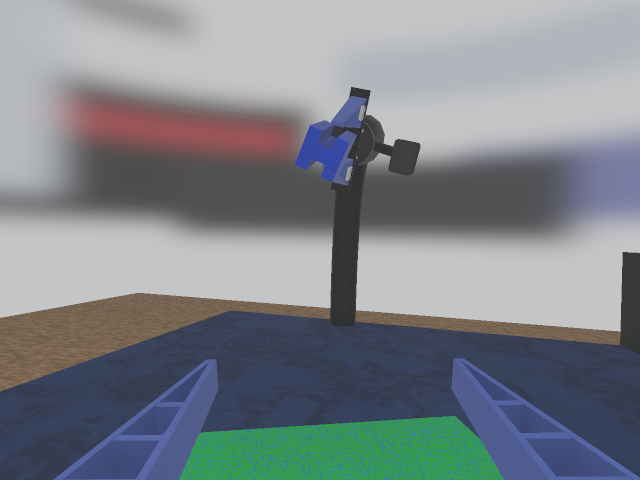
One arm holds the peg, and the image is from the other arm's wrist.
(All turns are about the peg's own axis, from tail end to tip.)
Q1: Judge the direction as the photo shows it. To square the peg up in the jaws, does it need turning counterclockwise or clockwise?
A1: counterclockwise
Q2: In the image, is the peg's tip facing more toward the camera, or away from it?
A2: toward
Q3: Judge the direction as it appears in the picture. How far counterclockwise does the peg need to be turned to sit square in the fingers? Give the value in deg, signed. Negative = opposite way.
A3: 12.6
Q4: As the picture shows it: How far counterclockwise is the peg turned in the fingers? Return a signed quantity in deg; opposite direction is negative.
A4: -12.6
